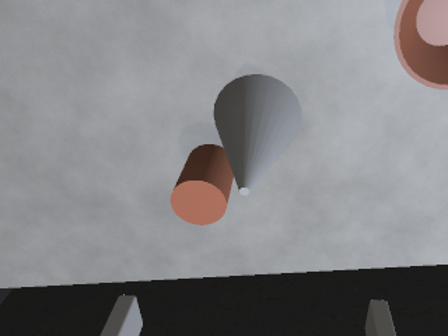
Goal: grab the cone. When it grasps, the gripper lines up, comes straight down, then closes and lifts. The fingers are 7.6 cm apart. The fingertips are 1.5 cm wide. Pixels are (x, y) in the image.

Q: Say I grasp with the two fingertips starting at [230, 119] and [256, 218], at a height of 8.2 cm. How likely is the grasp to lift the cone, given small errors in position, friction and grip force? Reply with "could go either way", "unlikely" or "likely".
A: likely
